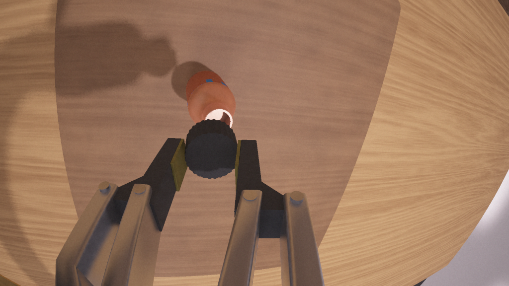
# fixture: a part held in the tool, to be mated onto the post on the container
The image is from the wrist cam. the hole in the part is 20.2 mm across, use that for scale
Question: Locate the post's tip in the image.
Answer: (218, 122)
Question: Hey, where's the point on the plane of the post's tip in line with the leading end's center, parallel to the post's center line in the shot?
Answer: (203, 115)
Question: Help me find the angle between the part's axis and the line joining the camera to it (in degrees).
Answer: 30 deg
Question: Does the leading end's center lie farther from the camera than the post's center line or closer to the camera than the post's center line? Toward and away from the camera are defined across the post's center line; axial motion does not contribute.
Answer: closer
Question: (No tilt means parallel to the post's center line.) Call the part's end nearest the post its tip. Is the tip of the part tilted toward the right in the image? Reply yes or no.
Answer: yes
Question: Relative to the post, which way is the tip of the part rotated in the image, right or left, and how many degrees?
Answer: Right, 6 degrees
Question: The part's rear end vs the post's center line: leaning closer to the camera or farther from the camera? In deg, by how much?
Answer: farther, 2 deg
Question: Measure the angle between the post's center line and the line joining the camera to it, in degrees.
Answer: 24 deg
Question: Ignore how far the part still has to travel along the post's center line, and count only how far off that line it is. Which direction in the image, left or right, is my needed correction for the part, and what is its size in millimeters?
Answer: Right, 8 mm
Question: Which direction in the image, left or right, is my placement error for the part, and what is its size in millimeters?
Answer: Left, 8 mm
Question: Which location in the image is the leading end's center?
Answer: (210, 141)
